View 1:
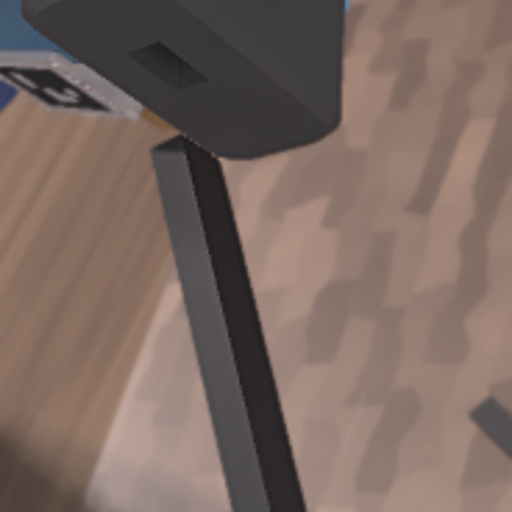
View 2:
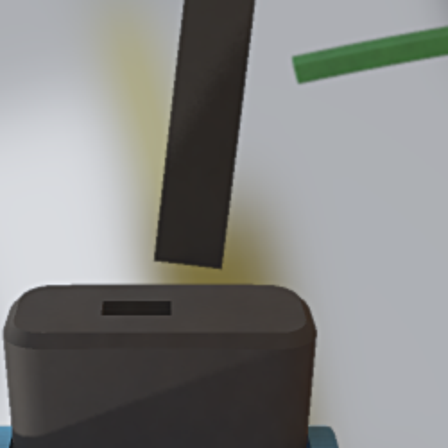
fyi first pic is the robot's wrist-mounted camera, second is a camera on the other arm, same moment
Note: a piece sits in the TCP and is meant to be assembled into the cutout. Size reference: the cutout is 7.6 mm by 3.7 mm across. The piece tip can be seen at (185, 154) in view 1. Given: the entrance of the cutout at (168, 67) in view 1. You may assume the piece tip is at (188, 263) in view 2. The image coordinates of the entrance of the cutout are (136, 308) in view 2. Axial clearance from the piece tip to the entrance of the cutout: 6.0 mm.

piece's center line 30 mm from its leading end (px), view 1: (257, 456)
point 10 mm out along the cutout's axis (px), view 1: (159, 163)
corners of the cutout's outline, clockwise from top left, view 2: (102, 301), (170, 301), (171, 315), (100, 315)
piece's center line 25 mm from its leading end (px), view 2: (216, 29)
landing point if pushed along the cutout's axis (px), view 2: (187, 314)
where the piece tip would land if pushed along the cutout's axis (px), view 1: (190, 99)
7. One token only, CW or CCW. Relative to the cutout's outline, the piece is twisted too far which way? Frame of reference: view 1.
CW
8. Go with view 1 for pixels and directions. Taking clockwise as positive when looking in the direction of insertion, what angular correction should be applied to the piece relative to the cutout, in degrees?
-4°
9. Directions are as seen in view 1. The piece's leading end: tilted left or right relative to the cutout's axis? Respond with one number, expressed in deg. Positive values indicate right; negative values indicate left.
-15
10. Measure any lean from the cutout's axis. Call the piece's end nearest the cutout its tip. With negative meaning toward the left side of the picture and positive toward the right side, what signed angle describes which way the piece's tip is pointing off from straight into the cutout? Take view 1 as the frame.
-15°
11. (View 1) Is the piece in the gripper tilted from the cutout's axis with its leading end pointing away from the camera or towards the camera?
away
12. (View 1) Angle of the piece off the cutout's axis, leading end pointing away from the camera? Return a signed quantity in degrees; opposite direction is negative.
+4
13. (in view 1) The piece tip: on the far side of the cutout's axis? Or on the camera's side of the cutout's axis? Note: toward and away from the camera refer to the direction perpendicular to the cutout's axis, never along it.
far side
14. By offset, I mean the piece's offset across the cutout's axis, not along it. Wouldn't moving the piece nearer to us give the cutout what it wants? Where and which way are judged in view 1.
Yes
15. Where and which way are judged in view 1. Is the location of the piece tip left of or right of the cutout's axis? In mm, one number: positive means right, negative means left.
+2.2
